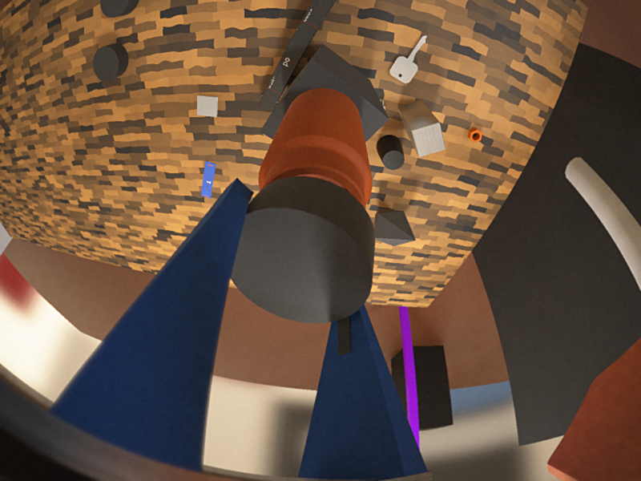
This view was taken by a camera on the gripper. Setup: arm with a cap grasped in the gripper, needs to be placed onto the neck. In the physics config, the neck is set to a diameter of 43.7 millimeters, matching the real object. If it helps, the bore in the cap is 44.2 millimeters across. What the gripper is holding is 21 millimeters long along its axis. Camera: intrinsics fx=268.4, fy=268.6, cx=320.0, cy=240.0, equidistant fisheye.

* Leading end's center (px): [308, 237]
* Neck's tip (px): [311, 211]
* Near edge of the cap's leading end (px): [317, 177]
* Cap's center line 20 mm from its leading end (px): [293, 275]
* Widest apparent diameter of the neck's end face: 104 px
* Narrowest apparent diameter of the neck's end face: 79 px
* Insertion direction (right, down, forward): [0.06, -0.73, 0.69]
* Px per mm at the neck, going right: 2.5
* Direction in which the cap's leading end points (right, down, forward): [0.20, -0.60, 0.78]
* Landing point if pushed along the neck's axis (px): [311, 212]
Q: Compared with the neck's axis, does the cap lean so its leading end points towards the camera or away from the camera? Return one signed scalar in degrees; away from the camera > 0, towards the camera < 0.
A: +8
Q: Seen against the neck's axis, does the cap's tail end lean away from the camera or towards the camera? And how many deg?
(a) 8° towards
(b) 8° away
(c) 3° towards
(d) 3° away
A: a
